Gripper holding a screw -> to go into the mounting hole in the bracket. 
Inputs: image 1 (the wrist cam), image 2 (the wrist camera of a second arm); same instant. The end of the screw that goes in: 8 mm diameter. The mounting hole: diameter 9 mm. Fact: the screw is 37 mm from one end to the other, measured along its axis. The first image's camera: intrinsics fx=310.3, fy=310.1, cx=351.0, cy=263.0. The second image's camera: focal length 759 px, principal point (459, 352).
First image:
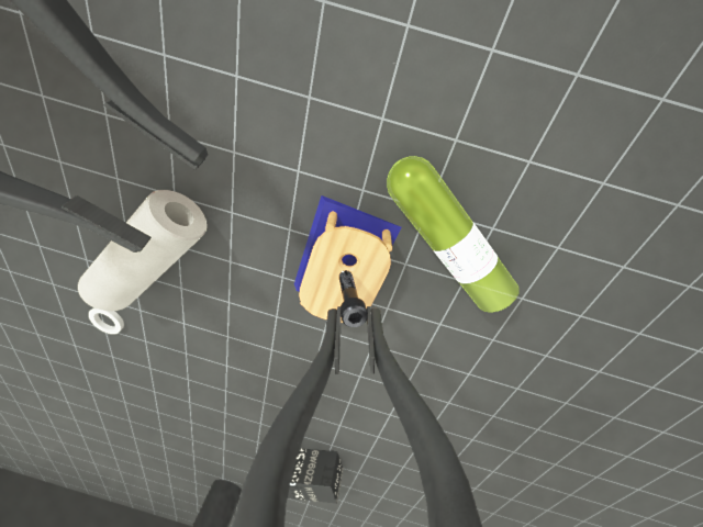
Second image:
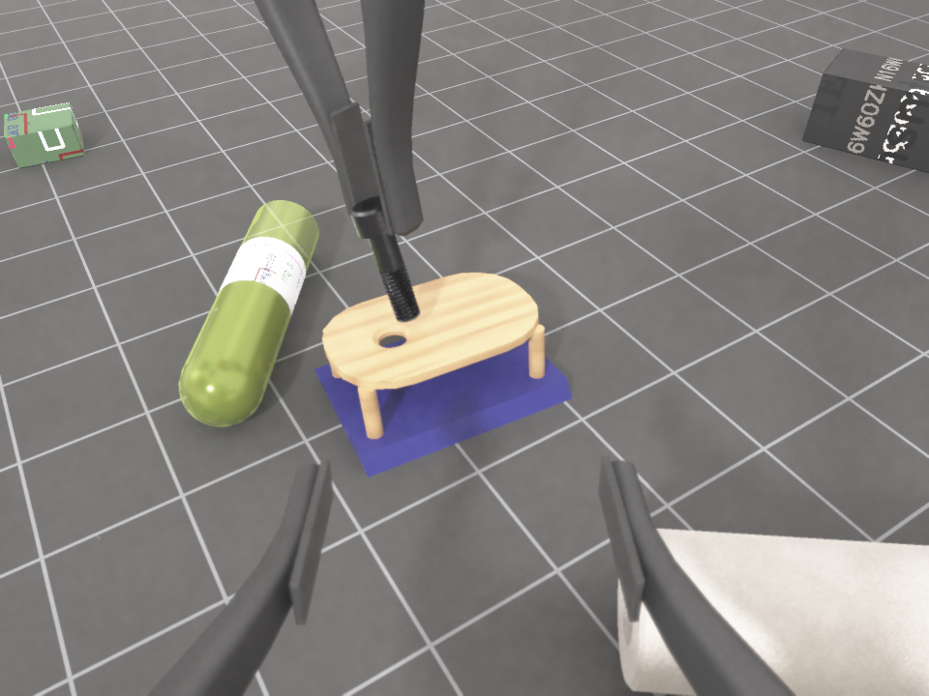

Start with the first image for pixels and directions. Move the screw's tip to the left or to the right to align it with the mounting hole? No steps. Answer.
Right
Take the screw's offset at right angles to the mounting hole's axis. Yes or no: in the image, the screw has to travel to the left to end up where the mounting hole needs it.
No
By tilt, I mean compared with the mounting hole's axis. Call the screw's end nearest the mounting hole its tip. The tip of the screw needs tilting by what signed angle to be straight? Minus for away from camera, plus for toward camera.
+5°
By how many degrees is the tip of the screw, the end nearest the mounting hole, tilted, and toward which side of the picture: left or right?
10° to the left
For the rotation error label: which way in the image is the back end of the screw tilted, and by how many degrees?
Right, 10°
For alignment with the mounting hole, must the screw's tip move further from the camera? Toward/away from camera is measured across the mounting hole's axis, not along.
No
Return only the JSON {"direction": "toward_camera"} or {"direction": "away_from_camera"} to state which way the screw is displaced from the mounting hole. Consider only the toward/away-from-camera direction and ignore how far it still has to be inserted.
{"direction": "away_from_camera"}
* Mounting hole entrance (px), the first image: (349, 262)
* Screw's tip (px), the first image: (345, 276)
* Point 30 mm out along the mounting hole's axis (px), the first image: (346, 296)
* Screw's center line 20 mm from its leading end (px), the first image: (350, 296)
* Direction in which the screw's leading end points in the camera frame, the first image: [-0.14, -0.48, 0.87]
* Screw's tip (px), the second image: (408, 316)
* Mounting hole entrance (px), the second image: (392, 335)
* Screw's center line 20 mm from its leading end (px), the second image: (388, 257)
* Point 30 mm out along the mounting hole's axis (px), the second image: (378, 249)
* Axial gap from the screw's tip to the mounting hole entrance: 5 mm
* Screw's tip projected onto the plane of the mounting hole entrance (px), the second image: (410, 329)
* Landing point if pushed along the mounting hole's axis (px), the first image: (346, 270)
